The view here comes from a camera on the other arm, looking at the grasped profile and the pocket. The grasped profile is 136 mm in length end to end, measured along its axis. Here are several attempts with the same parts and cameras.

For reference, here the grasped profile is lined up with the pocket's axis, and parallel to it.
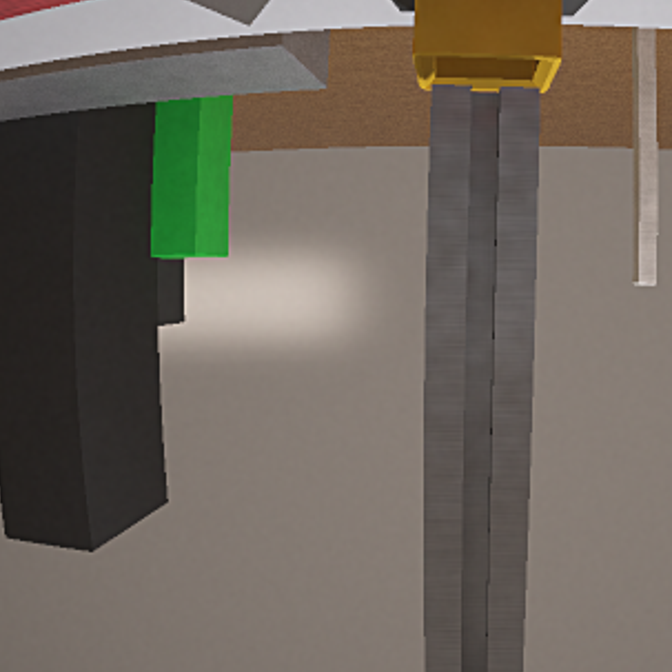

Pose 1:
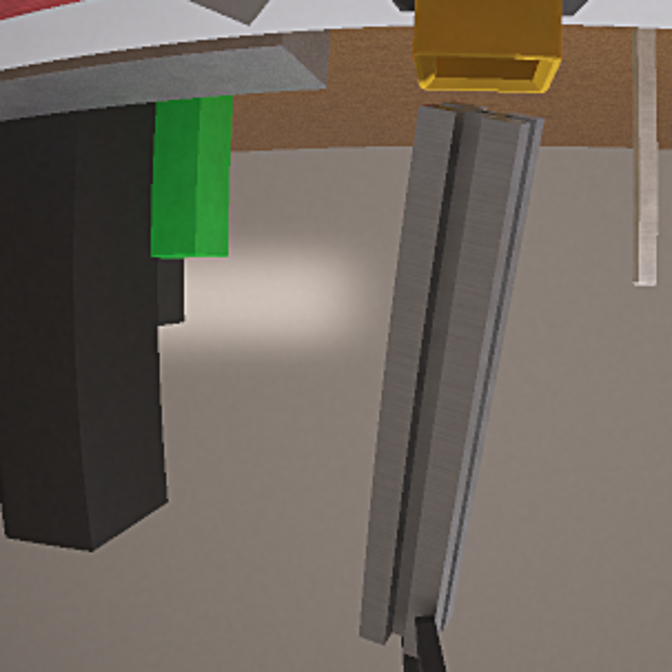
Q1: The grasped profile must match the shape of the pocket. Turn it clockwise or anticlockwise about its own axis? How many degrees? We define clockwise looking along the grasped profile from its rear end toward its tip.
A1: 17 degrees clockwise
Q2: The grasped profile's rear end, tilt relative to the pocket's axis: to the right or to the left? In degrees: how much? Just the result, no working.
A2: 8 degrees left
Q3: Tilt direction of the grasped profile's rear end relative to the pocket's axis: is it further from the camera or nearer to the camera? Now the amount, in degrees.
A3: 18 degrees further
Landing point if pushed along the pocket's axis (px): (485, 75)
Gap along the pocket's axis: 7.6 mm

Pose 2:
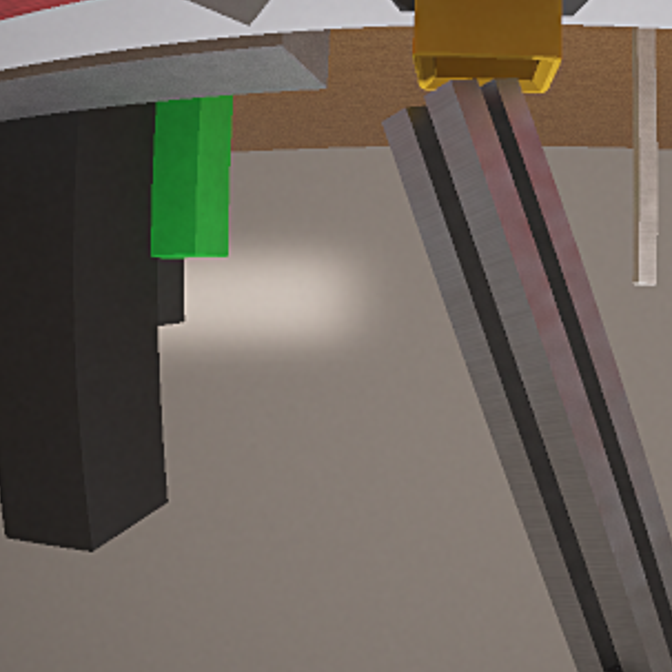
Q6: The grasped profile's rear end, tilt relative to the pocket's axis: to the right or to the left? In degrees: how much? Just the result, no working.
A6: 20 degrees right
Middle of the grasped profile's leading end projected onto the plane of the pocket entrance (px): (450, 74)
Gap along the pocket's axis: 5.1 mm

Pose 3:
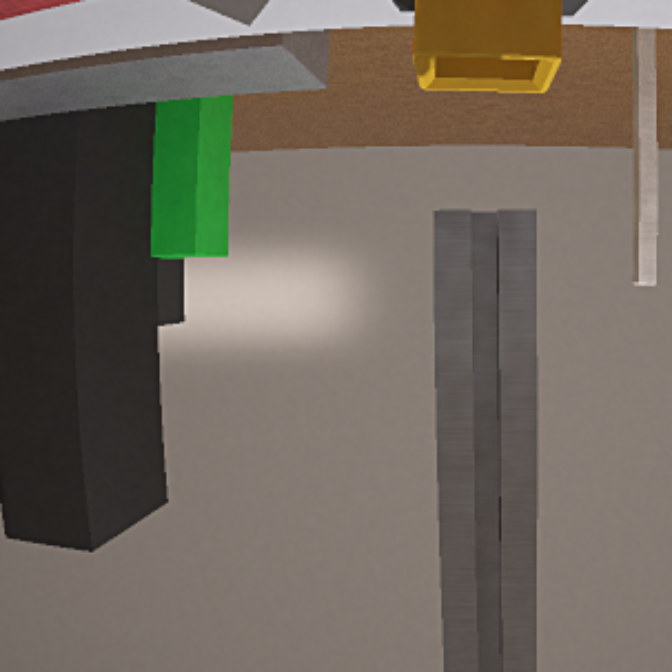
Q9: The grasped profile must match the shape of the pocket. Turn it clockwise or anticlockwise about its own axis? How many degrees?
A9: 1 degree anticlockwise
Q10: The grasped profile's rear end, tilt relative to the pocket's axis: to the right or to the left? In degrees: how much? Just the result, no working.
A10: 2 degrees right
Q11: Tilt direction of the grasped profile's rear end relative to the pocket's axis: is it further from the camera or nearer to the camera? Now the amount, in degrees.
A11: 0 degrees
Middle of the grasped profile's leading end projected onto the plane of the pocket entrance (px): (486, 86)
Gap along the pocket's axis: 27.2 mm

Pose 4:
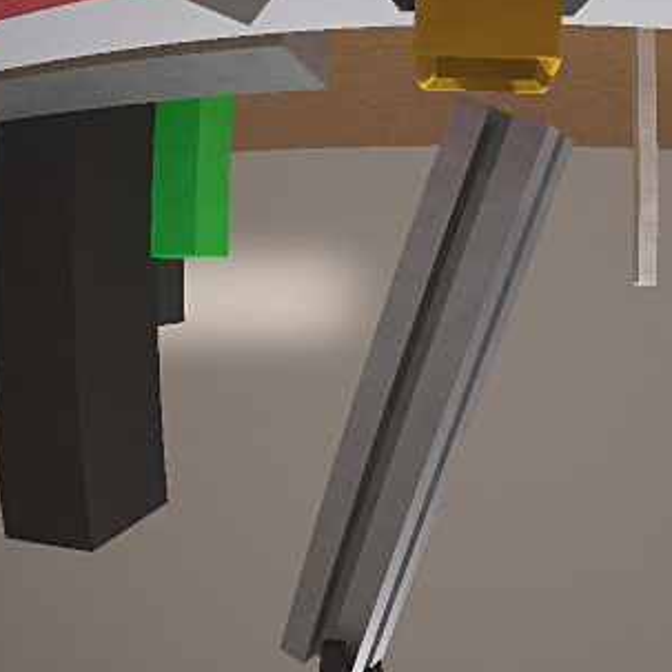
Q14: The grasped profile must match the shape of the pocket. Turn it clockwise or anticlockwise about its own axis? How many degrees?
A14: 22 degrees clockwise
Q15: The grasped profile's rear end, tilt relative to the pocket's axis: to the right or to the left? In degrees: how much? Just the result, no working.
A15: 19 degrees left
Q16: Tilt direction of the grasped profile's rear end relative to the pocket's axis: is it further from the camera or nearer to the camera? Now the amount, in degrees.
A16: 7 degrees further
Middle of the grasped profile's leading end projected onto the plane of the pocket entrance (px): (519, 84)
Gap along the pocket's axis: 7.3 mm

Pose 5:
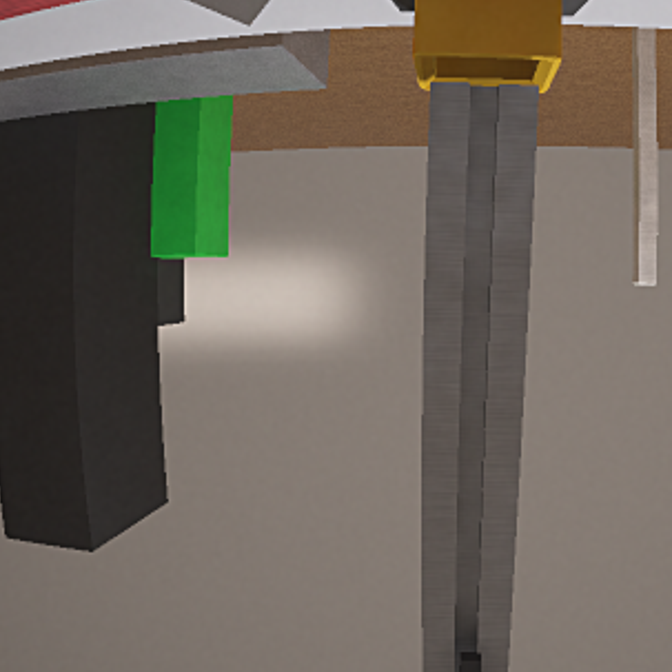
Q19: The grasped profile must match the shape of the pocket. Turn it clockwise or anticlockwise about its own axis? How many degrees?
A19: 0 degrees
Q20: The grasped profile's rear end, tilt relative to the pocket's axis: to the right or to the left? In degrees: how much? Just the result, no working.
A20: 1 degree left
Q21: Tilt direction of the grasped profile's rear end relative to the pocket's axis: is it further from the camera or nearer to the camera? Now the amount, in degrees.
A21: 9 degrees further
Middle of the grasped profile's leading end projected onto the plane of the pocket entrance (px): (484, 75)
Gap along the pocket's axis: 2.7 mm
